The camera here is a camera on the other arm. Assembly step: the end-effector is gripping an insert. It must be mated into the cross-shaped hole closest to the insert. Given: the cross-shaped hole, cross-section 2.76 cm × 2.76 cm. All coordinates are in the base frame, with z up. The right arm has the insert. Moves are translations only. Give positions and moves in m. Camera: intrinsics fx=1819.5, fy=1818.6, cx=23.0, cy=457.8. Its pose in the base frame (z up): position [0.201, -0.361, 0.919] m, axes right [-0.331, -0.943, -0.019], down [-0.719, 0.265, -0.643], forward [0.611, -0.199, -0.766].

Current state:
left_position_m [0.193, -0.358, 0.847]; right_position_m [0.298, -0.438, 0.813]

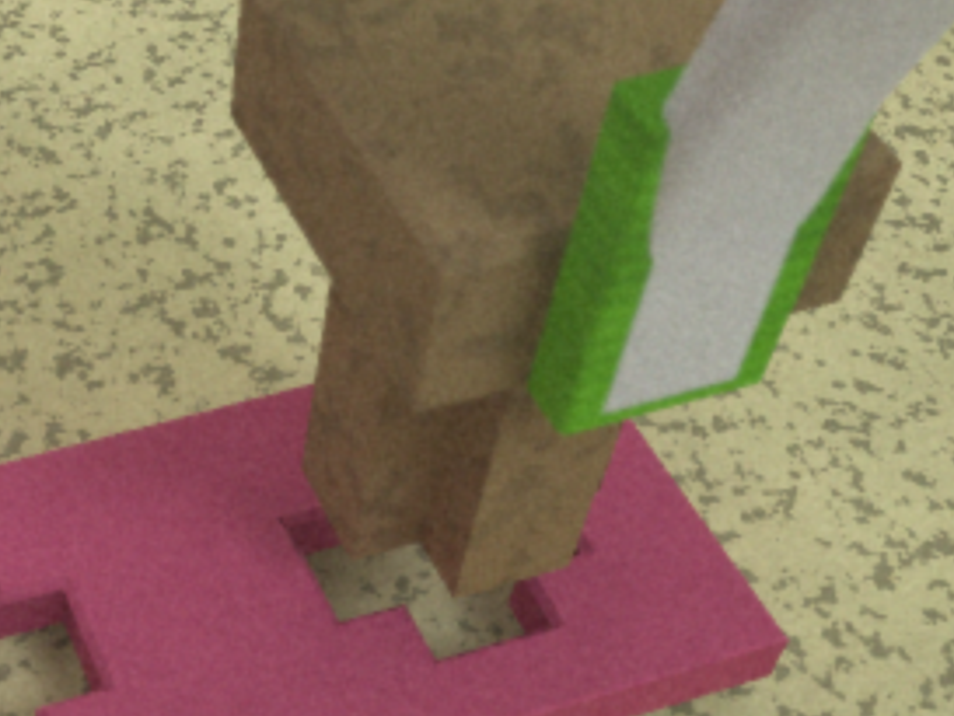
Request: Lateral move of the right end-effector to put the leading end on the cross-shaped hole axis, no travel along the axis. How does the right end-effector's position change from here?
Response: [0.000, 0.000, 0.000]
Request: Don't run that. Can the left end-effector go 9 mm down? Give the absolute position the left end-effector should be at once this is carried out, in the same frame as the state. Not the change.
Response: [0.193, -0.358, 0.838]
